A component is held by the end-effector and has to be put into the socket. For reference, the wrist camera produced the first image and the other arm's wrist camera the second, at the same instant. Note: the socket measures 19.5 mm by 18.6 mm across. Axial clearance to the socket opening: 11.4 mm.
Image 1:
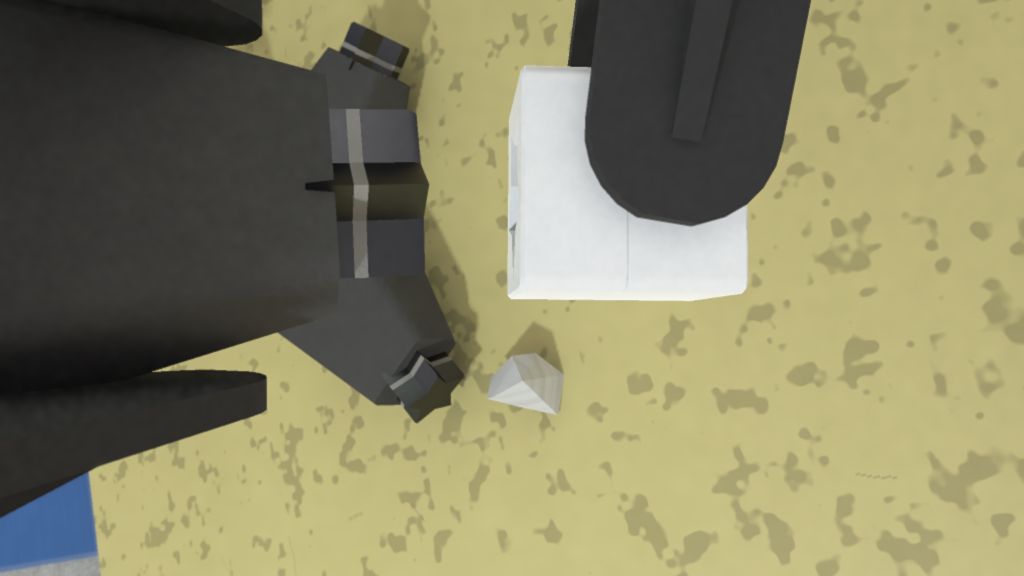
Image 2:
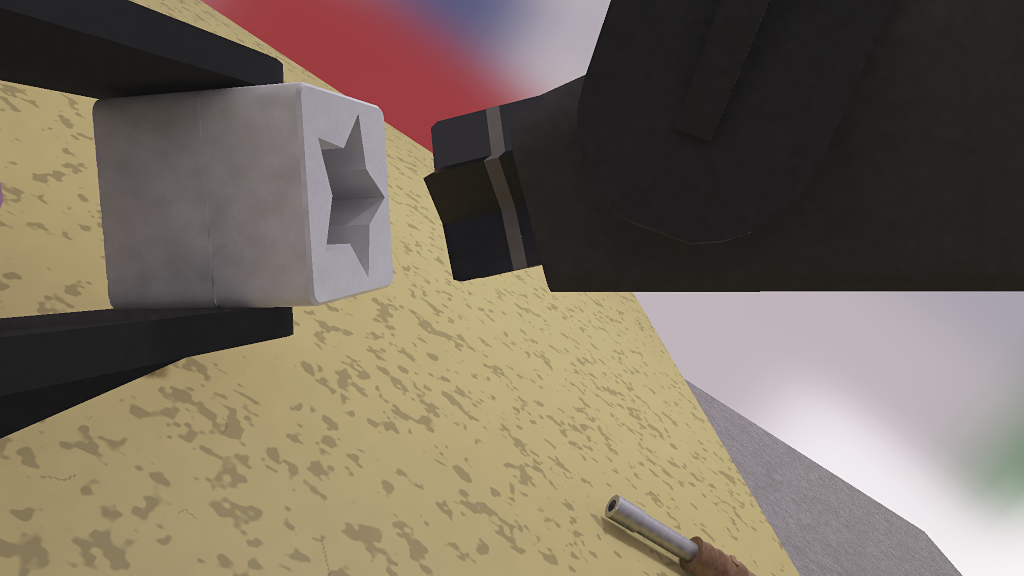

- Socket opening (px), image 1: (513, 193)
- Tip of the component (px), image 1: (417, 195)
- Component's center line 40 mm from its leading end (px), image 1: (46, 204)
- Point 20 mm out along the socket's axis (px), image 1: (341, 189)
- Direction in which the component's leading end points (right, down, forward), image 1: [0.97, -0.05, 0.25]
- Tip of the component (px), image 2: (449, 210)
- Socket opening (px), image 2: (352, 196)
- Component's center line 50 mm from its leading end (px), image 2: (911, 101)
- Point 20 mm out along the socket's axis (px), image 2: (523, 187)
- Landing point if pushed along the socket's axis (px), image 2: (354, 215)
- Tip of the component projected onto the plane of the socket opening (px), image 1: (512, 196)
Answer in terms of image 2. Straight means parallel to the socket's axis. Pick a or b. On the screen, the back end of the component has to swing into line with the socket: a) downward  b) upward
a
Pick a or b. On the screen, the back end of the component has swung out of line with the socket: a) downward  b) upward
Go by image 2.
b
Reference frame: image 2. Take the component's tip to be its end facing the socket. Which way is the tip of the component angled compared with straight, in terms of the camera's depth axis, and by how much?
Toward the camera, 4.5°
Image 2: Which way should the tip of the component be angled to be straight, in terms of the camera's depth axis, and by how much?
Away from the camera, 4.5°
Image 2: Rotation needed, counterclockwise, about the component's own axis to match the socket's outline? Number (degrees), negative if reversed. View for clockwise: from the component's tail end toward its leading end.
-15.5
